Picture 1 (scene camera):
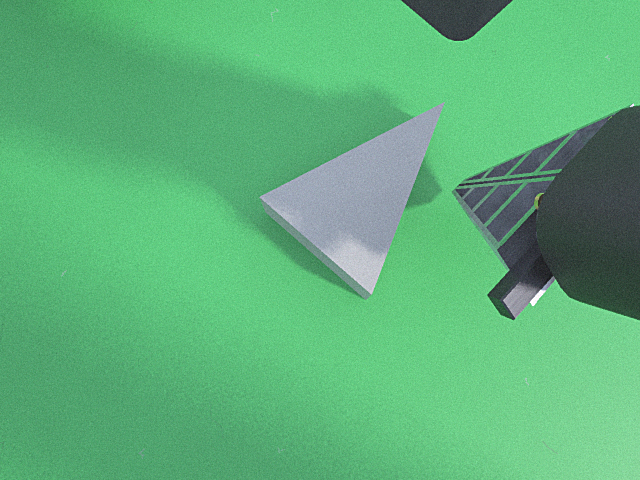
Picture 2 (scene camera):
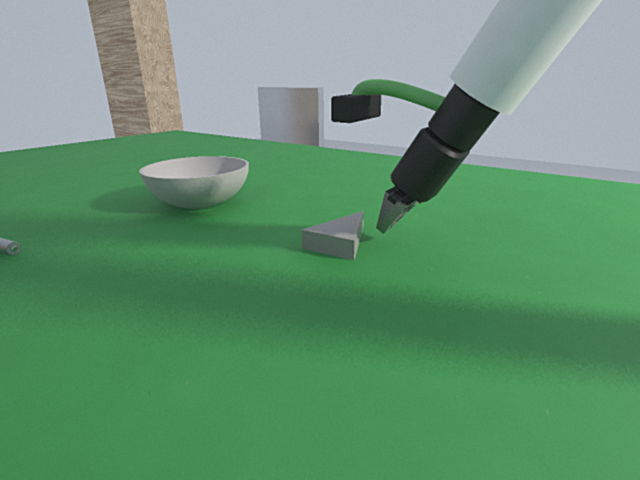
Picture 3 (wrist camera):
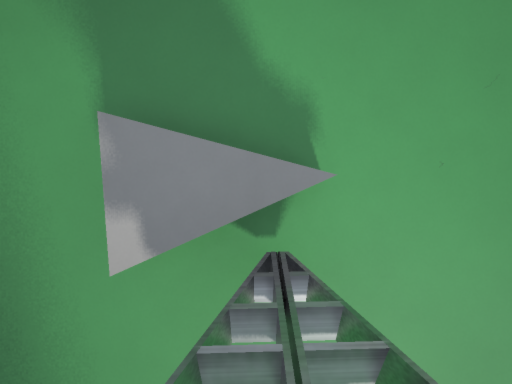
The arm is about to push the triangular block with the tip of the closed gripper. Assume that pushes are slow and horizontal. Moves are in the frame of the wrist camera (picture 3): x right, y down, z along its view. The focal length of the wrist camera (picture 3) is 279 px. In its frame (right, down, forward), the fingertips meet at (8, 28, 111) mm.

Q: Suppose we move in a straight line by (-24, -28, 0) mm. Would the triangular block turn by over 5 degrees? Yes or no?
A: Yes

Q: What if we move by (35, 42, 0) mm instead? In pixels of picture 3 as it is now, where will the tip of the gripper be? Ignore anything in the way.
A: (366, 367)

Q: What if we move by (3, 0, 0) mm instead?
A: (284, 261)
